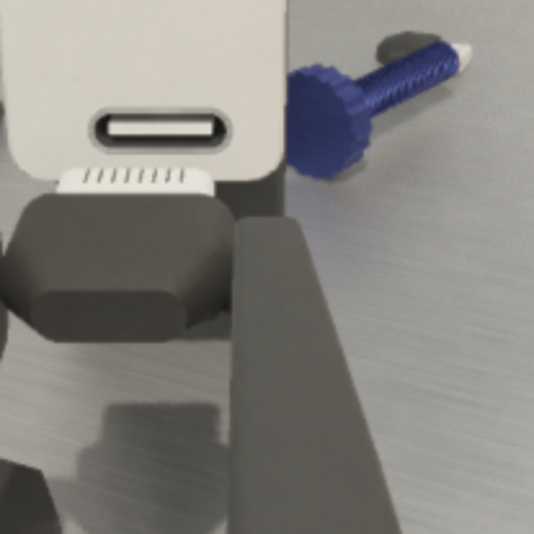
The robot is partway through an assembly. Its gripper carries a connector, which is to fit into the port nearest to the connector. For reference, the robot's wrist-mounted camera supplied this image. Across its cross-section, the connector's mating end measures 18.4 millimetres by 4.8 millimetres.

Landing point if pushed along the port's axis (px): [154, 104]
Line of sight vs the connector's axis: 26 deg
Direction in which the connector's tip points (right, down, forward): [0.00, -0.36, 0.93]
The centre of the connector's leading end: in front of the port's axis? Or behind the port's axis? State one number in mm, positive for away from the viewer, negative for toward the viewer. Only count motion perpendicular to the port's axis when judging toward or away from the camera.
-4
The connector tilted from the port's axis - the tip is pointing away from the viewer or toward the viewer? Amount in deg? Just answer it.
0 deg
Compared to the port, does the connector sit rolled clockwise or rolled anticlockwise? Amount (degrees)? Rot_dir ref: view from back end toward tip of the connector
0 deg
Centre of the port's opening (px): [160, 131]
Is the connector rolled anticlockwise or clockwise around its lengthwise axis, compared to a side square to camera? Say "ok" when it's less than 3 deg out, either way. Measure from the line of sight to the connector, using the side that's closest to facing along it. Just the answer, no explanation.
Anticlockwise
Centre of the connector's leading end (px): [136, 186]
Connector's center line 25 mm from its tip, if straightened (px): [112, 296]
